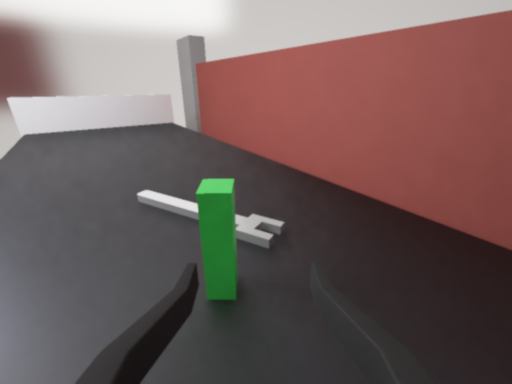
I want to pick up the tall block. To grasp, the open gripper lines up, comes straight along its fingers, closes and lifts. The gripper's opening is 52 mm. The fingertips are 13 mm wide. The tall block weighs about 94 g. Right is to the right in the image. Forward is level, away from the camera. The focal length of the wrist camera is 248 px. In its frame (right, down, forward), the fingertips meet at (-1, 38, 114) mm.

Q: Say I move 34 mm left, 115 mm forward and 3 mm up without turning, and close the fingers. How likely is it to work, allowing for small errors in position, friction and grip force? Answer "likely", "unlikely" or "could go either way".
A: could go either way
